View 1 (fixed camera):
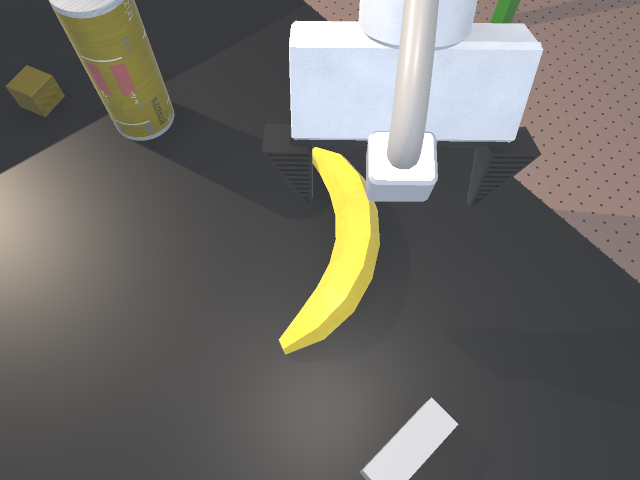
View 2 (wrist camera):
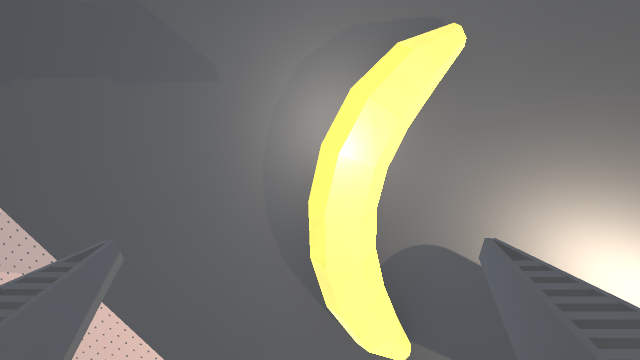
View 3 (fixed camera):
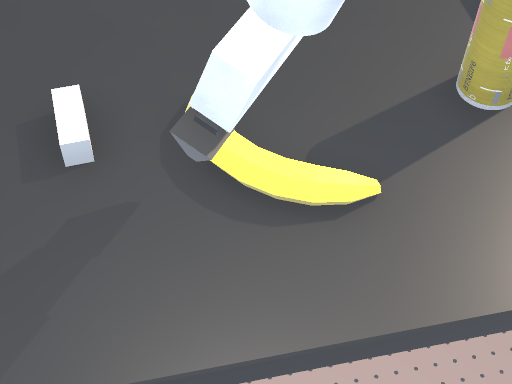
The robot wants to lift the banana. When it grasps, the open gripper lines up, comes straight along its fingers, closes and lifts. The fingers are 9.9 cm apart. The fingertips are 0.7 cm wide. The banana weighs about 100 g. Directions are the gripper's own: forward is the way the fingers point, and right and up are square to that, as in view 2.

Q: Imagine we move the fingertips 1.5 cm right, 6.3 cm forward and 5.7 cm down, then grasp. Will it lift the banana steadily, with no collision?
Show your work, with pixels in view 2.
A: Open fingertips: [249, 244] and [435, 243]
Their height above the table: 0.8 cm
Way in: clear.
The fingers overlap it by 2.4 cm from their tips.
Width at the pads: 3.5 cm
Once gripped, the pads press on it about 5° from head-on.
Weight: about 100 g
Center of mass: [364, 207]
The pads can hold that.
Answer: Yes

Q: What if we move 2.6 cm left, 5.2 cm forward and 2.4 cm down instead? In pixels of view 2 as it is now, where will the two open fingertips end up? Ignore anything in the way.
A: [146, 208] and [362, 206]

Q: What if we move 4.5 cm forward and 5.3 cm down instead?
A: [210, 264] and [416, 263]

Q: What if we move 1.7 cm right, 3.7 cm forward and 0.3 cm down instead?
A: [219, 187] and [484, 183]
